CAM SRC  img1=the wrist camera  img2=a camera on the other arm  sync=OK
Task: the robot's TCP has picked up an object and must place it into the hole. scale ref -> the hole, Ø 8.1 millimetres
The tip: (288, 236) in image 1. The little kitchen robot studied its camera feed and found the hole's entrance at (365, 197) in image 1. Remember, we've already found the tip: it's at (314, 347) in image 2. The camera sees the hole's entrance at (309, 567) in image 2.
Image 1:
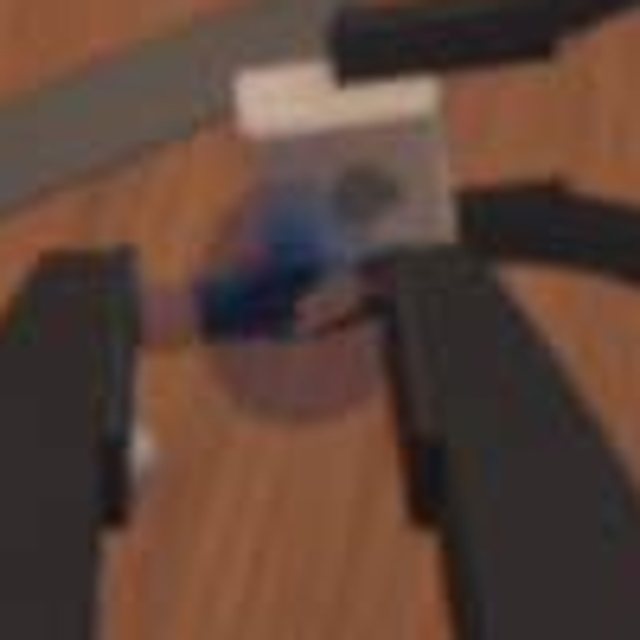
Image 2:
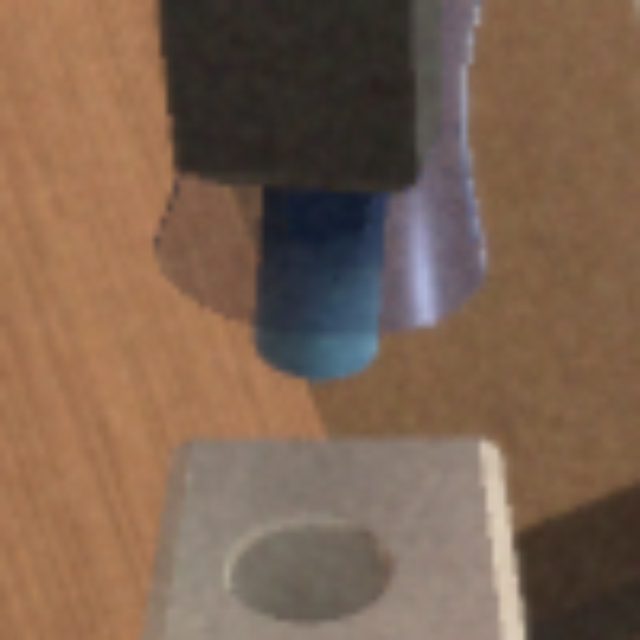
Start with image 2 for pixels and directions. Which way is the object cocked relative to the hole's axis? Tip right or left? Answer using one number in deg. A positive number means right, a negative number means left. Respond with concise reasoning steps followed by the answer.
Tip at (314, 347)
10 mm back along its center line: (326, 173)
If it were straight, that would be at (316, 172)
The difference has a component of 10.0 px right
At about 17.59 px/mm, that's 10.0 / 17.59 = 0.6 mm
Its tail end leans asin(0.6 / 10) = 3° that way, so its tip points left
Answer: -3

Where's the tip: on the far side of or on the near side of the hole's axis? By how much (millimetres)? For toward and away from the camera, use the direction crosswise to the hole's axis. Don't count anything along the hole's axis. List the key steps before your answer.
Image 2: tip at (314, 347), hole at (309, 567)
Image 1: tip at (288, 236), hole at (365, 197)
Let g be the gap along the axis, d the offset away from image 2's camera, and s the offset to the right in image 2
s ≈ 0.1 mm
In image 2 it looks 10.6 mm out along the axis: 0.84 g + 0.54 d = 10.6
In image 1 it looks -9.3 mm across the axis (right is positive): -1.0 d + 0.01 s = -9.3
Solving: g = 6.6 mm, d = 9.3 mm
Answer: Far side, 9.3 mm

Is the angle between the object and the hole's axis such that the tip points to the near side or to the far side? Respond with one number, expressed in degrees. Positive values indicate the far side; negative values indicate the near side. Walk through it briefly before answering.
If it were straight, the object would be seen about 62° from end-on
It's seen about 62° from end-on
Its tail end leans 62 - 62 = 0°
Answer: 0
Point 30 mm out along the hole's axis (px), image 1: (388, 331)
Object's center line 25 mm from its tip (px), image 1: (299, 340)
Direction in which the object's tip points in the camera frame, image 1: [0.00, -0.46, 0.89]
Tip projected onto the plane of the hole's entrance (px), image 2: (312, 462)
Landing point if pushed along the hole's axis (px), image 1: (286, 209)

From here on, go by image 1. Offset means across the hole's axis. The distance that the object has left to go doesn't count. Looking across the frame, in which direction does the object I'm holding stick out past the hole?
To the left.

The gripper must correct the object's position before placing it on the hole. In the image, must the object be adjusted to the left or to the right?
To the right
